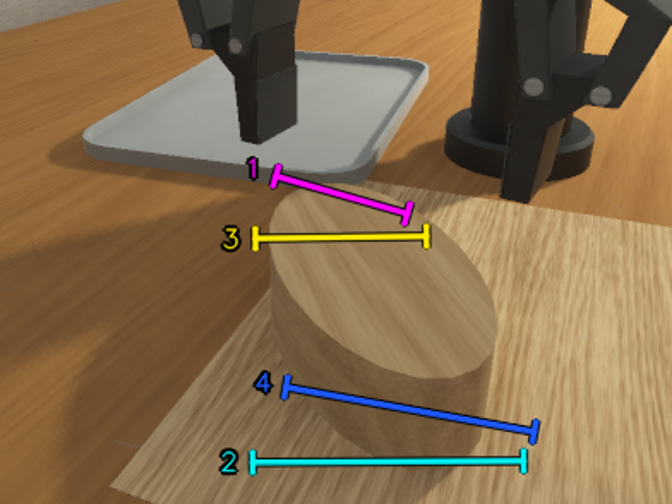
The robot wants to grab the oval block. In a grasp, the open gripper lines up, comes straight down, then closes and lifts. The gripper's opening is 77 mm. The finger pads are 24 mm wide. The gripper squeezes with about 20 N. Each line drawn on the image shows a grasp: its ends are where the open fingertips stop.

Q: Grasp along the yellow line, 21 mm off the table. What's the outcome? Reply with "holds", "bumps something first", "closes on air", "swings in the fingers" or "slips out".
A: holds
